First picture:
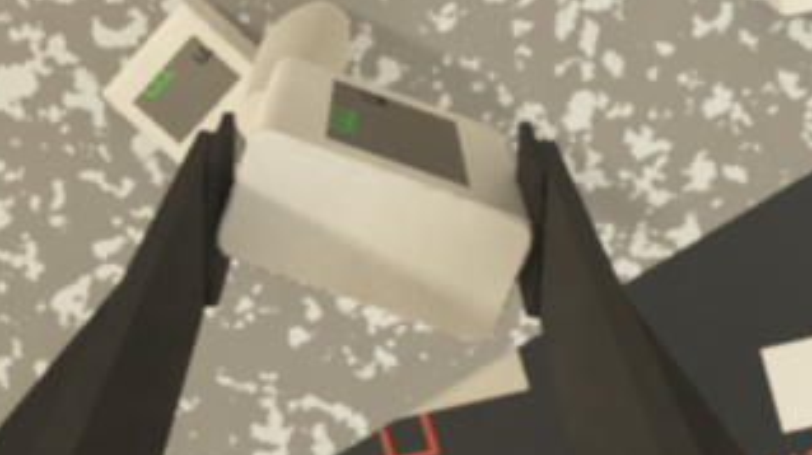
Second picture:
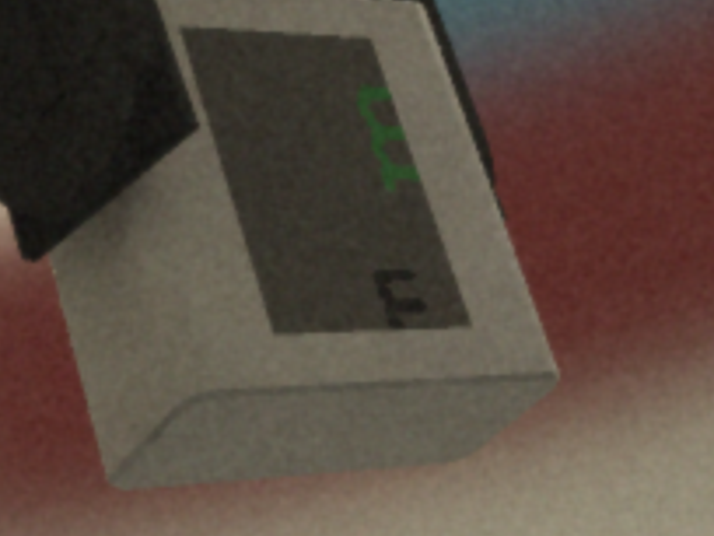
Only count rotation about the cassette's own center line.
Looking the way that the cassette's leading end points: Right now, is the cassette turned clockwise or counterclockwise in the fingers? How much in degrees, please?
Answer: 19° clockwise
